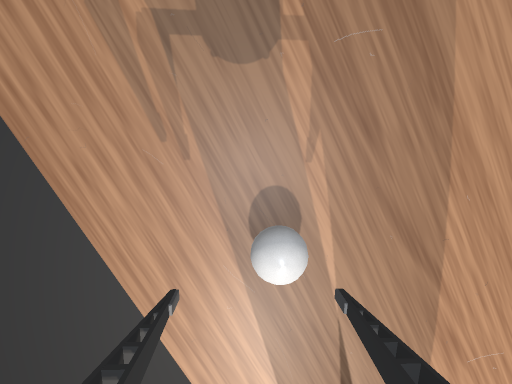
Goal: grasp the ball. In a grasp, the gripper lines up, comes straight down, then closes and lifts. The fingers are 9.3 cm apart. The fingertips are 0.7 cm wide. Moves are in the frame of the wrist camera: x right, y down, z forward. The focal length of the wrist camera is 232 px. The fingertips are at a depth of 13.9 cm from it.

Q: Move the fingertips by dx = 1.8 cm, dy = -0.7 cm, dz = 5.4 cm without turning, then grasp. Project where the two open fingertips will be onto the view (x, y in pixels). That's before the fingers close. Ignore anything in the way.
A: (223, 256) and (334, 256)

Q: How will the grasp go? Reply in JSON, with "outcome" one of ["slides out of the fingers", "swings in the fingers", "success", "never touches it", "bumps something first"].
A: {"outcome": "success"}

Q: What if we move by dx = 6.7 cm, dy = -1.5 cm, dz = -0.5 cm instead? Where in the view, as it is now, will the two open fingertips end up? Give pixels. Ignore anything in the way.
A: (294, 272) and (452, 272)

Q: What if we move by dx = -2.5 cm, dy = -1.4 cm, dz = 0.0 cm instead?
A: (136, 270) and (293, 270)
